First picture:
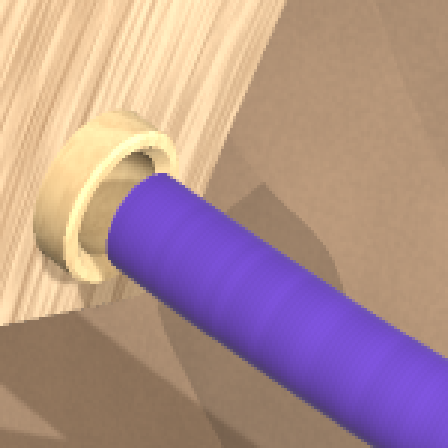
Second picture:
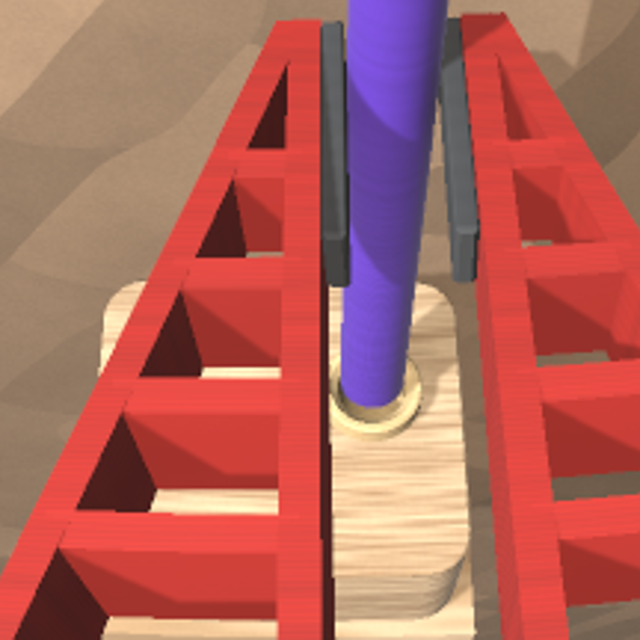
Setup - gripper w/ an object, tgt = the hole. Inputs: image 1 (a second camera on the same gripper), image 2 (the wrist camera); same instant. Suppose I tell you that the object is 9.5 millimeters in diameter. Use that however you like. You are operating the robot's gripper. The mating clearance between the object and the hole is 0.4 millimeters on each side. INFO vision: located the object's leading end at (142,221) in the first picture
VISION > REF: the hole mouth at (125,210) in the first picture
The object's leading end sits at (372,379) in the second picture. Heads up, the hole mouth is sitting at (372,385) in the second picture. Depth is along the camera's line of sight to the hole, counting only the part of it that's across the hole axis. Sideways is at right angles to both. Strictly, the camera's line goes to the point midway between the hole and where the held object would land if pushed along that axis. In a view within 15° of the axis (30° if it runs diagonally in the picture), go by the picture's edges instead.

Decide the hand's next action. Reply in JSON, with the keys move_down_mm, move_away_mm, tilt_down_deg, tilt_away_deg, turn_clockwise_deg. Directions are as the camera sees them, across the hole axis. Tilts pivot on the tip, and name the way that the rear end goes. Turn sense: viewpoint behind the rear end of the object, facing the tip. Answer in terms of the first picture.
{"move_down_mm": 0.1, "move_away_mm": -0.3, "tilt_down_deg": 0, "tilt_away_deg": 0, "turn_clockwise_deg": 0}

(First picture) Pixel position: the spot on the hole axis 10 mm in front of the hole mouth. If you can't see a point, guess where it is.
(207,269)

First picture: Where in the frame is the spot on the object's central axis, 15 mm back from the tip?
(268,310)

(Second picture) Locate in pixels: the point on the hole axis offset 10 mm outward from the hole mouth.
(374,359)

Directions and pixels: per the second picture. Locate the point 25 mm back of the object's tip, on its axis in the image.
(377,308)

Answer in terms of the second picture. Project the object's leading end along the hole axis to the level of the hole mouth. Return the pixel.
(372,383)

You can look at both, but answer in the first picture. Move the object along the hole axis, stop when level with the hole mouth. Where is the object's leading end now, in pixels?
(128,210)
